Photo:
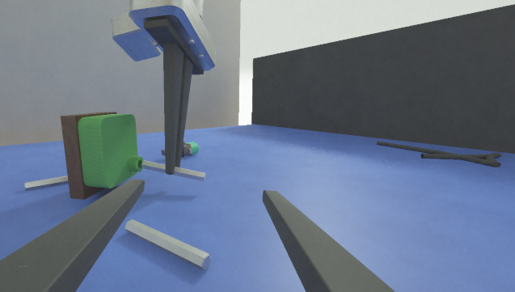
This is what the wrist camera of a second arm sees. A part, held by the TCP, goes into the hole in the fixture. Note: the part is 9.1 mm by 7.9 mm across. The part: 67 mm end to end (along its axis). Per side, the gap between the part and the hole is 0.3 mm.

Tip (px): [143, 164]
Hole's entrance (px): [140, 164]
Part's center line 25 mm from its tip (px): [165, 168]
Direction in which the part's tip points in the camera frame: [-0.95, -0.17, 0.27]
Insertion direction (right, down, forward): [-0.95, -0.04, 0.30]
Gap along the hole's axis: 2.3 mm
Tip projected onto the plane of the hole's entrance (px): [141, 164]

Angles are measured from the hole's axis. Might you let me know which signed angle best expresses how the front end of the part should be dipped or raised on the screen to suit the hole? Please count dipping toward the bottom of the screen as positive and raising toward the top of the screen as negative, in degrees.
+8°

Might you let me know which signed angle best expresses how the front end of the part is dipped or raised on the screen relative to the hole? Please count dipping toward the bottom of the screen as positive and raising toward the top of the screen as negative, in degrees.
-8°

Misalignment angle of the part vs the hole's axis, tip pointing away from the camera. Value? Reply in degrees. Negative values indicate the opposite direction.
-2

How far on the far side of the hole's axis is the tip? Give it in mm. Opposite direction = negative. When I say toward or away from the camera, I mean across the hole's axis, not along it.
2.1

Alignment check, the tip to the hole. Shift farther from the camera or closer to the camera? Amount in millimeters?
2.1 mm closer

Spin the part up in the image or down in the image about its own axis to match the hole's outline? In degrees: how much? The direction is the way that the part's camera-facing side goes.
Hard to tell from this view: probably between 30° up and 24° down. I'd look again from closer, or from another side.
